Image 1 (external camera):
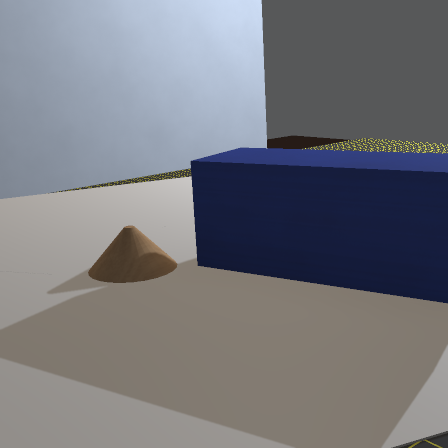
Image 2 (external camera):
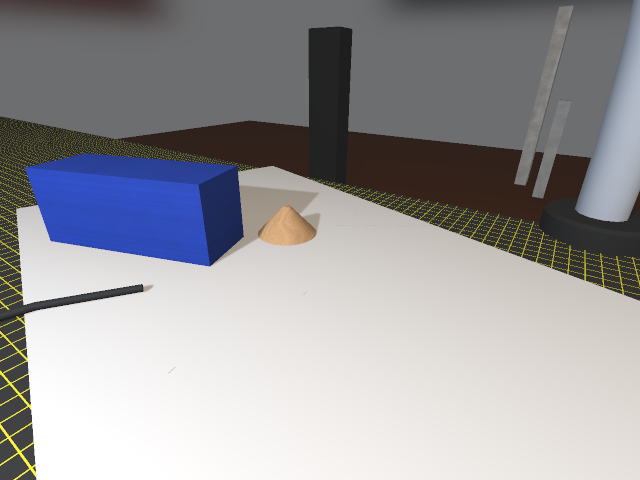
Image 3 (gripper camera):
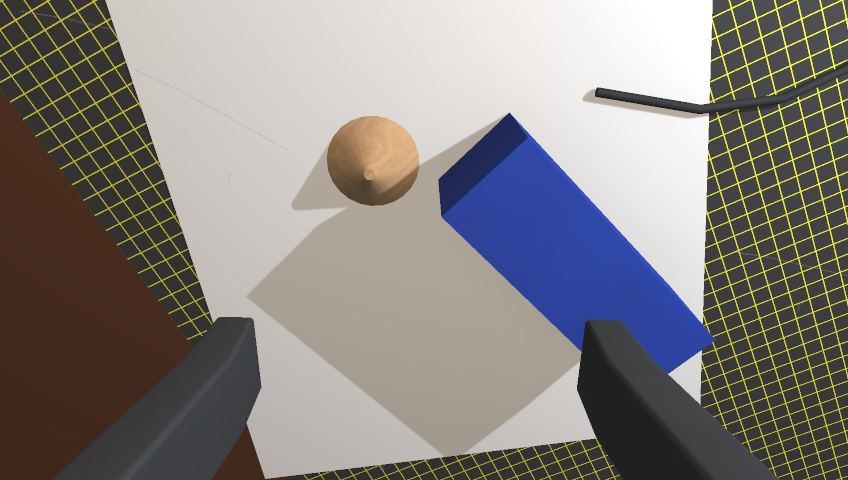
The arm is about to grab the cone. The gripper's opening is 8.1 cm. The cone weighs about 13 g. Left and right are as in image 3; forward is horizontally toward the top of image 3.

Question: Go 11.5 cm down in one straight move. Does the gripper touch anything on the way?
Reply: No.
